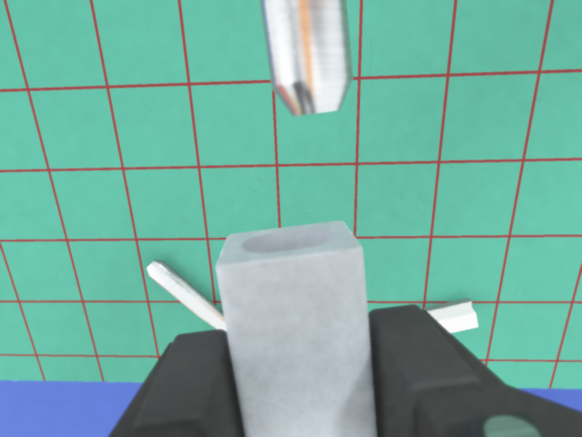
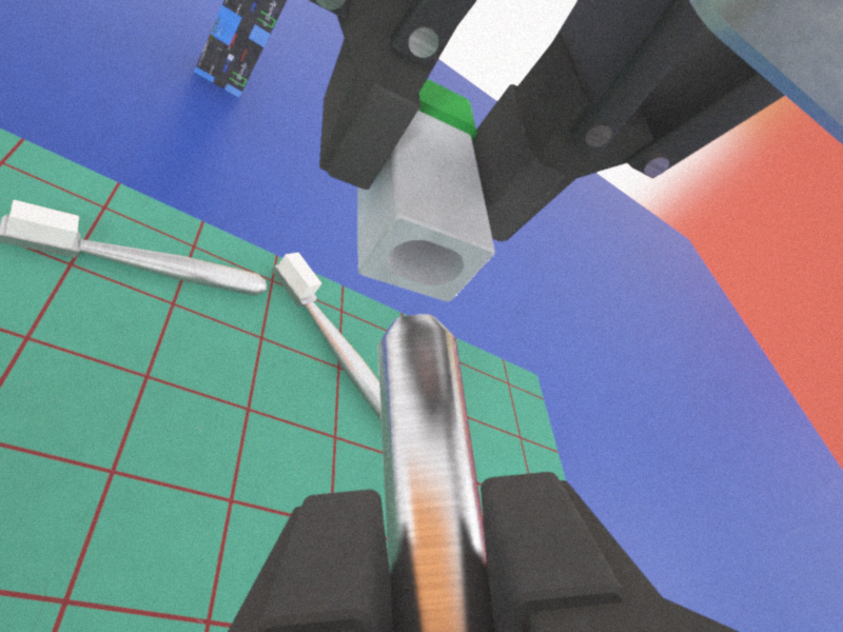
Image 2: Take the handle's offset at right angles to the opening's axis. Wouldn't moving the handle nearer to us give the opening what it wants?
No
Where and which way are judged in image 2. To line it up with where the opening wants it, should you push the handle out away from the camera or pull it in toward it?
Push out
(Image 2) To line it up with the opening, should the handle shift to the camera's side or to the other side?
the other side
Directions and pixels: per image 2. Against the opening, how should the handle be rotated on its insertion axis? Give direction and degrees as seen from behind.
Clockwise 33°
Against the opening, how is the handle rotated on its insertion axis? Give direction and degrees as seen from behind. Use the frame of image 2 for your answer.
Anticlockwise 33°
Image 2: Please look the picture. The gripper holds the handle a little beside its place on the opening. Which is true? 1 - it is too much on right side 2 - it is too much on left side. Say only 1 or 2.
2
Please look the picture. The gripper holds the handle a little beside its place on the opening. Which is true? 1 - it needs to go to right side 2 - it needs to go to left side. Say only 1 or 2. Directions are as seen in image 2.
1
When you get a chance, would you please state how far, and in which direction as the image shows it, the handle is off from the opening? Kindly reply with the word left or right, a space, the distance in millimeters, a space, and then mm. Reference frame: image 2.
left 3.0 mm
